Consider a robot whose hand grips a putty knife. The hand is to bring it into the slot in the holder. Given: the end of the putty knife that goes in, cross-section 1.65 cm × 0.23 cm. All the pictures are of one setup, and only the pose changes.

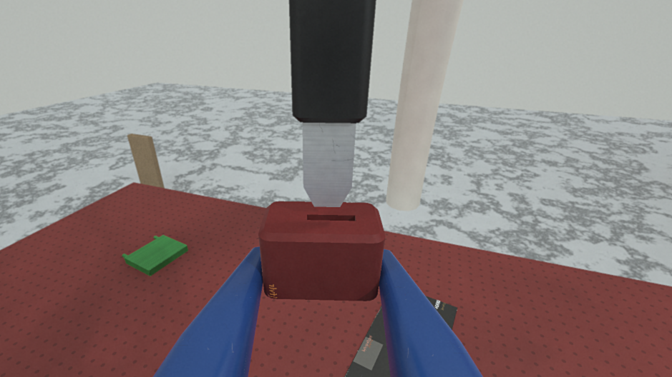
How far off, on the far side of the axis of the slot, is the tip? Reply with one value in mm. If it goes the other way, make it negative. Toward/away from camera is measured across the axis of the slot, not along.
-2.4
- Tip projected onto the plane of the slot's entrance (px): (326, 221)

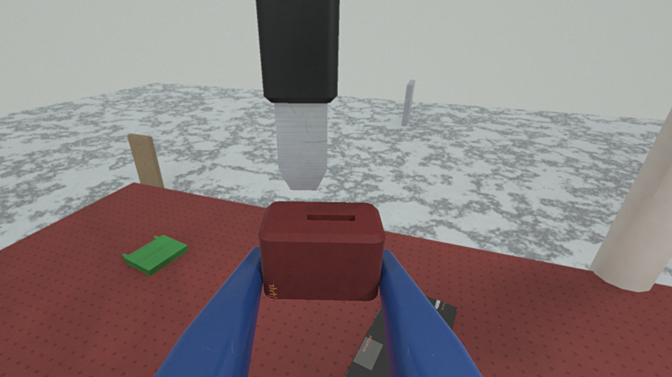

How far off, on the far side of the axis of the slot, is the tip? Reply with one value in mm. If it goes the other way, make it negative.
0.5
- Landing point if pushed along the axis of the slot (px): (304, 216)

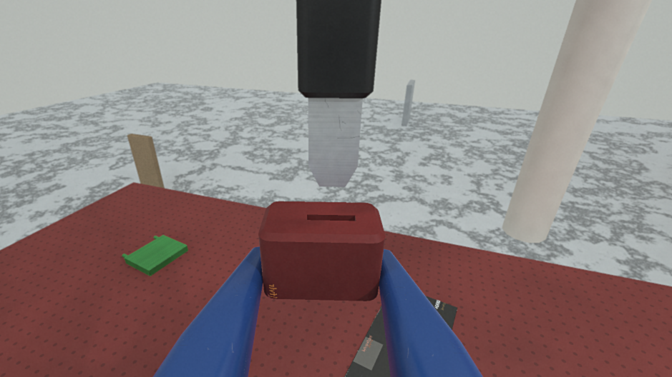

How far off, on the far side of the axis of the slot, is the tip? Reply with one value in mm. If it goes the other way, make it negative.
0.0
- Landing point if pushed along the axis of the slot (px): (331, 217)

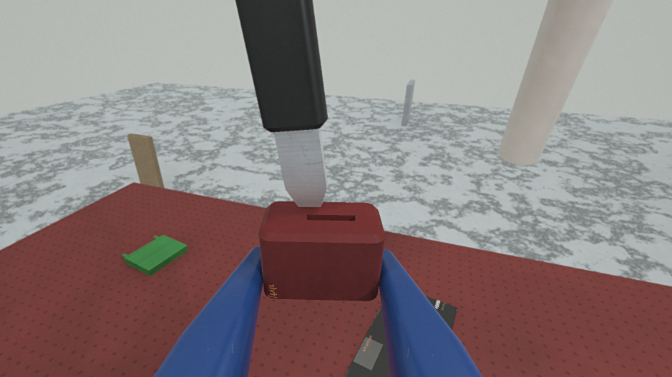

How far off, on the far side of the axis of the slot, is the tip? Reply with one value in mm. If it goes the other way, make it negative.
6.5
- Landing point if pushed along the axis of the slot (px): (309, 208)

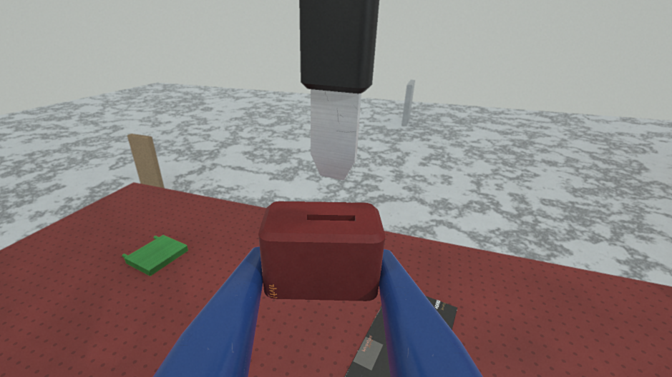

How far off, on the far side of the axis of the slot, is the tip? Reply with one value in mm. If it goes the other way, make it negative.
5.0
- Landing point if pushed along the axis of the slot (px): (331, 210)

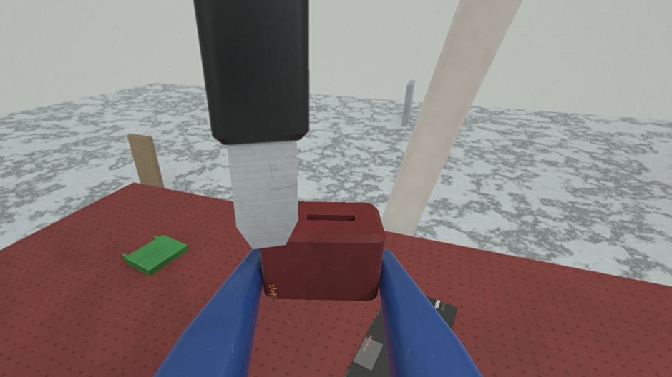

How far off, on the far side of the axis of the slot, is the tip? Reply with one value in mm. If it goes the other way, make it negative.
-27.7
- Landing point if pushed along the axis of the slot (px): (271, 269)

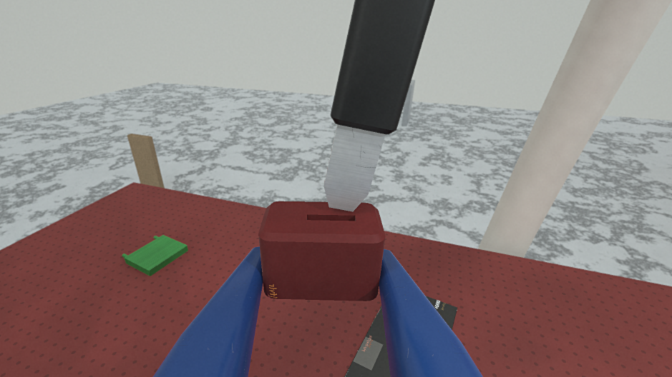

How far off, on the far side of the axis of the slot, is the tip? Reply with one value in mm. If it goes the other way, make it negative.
3.1
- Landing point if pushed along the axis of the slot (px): (340, 213)

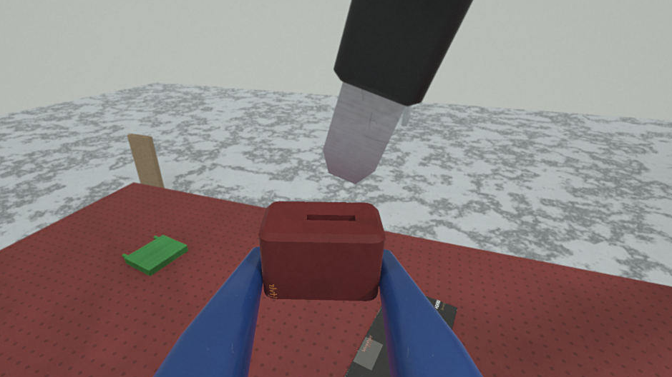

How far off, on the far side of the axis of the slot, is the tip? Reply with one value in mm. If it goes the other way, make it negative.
-9.4
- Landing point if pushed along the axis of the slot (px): (339, 232)
